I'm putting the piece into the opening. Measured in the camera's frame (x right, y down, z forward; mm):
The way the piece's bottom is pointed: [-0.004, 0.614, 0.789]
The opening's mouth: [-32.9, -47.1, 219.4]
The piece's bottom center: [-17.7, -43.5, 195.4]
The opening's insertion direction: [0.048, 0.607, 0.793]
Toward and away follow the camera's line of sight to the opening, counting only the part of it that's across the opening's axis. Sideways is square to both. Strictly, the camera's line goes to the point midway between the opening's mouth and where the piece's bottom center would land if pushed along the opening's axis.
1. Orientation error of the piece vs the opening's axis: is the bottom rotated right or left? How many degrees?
3° left
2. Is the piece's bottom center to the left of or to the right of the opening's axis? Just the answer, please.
Right
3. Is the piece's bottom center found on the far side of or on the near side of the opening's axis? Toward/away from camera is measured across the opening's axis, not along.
Near side
